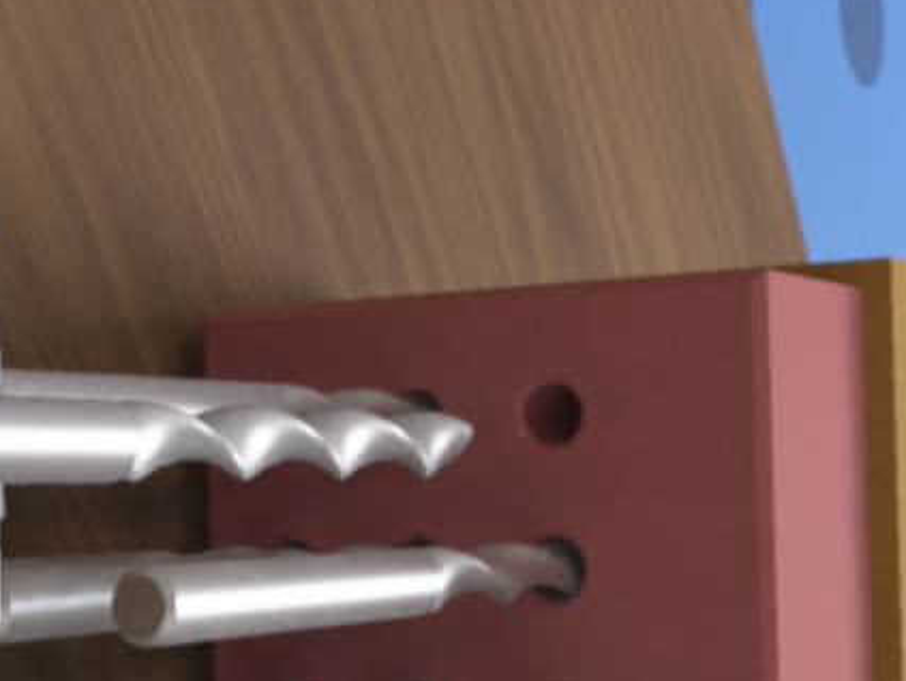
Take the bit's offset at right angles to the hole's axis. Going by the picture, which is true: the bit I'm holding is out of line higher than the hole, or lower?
lower
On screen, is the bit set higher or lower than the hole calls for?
lower
